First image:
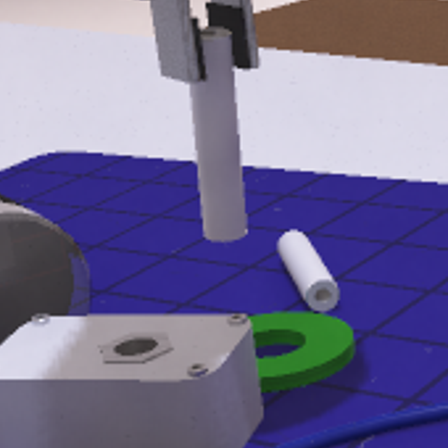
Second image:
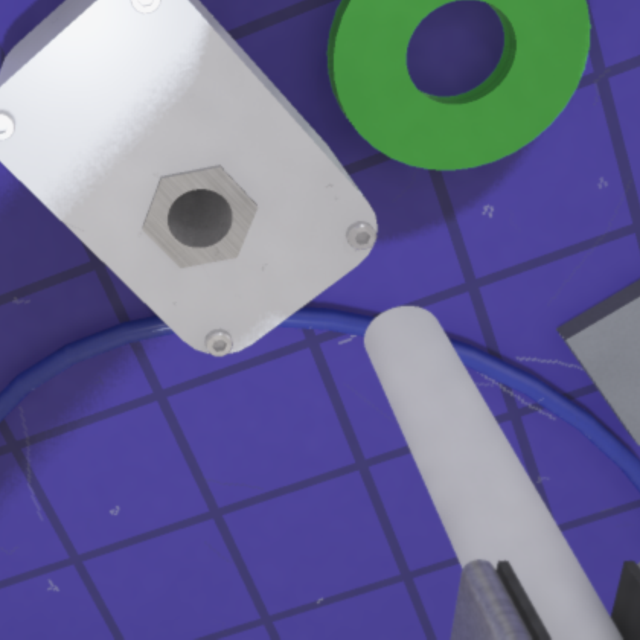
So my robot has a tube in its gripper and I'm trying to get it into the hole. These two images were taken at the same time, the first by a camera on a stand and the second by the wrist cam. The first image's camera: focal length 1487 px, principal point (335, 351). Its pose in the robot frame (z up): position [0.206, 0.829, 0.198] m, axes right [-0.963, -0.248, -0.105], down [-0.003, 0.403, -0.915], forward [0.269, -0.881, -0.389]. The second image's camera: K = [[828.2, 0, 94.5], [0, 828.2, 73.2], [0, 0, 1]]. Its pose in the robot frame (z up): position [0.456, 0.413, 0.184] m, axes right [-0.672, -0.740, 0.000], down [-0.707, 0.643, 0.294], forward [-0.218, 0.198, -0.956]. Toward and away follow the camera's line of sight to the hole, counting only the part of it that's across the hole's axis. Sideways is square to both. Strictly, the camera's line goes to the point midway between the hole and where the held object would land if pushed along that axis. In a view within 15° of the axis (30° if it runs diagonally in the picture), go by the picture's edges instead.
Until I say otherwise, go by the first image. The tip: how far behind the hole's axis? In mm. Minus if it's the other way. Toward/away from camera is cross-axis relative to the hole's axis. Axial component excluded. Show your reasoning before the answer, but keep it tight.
The first image: tip at (225, 233), hole at (135, 346)
The second image: tip at (402, 336), hole at (200, 218)
Let g be the gap along the axis, d the offset away from the first image's camera, and s the offset to the right in the first image
s ≈ 31.7 mm
In the first image it looks 29.1 mm out along the axis: 0.93 g + 0.37 d - 0.01 s = 29.1
In the second image it looks 27.4 mm out along the axis: 0.47 g - 0.68 d + 0.57 s = 27.4
Solving: g = 29.1 mm, d = 6.4 mm
Answer: +6.4

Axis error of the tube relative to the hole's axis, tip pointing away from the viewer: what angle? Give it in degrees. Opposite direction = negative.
+5

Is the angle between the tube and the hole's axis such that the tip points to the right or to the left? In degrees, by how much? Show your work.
Tip at (225, 233)
50 mm back along its center line: (210, 70)
If it were straight, that would be at (202, 67)
The difference has a component of 7.6 px to the right
At about 3.51 px/mm, that's 7.6 / 3.51 = 2.2 mm
Its back end leans asin(2.2 / 50) = 3° that way, so its tip points to the left
Answer: 3 degrees left

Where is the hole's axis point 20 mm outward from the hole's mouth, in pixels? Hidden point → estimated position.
(125, 284)

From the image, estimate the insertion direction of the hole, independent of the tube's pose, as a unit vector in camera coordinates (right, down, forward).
[0.11, 0.92, 0.39]

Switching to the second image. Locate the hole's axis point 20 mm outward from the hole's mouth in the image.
(213, 270)

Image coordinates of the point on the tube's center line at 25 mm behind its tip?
(462, 454)

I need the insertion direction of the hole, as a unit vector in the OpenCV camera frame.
[0.00, -0.29, 0.96]

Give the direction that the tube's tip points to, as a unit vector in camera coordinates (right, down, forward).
[0.00, -0.39, 0.92]

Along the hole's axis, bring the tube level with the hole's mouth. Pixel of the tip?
(351, 251)

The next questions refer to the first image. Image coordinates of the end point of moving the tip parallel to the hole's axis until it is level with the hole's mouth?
(238, 323)

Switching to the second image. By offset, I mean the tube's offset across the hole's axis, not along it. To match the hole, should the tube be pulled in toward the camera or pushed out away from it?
Pulled in

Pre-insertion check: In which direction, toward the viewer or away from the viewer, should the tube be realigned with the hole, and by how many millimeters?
Toward the viewer, 19.9 mm

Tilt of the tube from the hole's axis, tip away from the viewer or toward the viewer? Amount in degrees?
5 degrees toward

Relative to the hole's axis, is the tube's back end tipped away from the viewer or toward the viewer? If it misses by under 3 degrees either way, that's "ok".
Away

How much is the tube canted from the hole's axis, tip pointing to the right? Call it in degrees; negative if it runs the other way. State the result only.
+2
